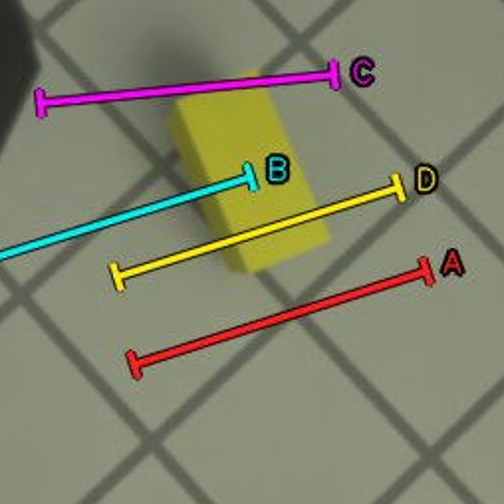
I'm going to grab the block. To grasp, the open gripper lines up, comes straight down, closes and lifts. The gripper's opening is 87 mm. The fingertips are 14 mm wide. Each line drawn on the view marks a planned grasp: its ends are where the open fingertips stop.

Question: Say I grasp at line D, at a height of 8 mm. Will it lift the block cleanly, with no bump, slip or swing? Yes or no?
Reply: Yes
